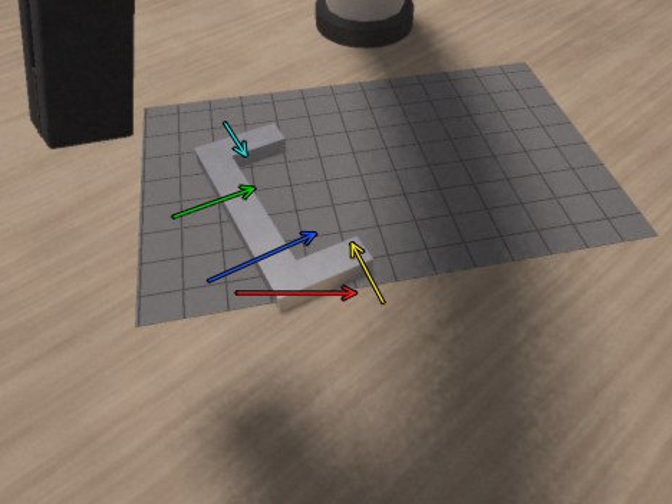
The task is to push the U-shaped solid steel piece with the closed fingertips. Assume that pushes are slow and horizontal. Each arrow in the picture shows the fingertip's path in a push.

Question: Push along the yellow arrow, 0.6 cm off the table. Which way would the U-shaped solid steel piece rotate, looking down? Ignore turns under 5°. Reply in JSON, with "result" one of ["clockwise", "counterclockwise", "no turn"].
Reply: {"result": "counterclockwise"}
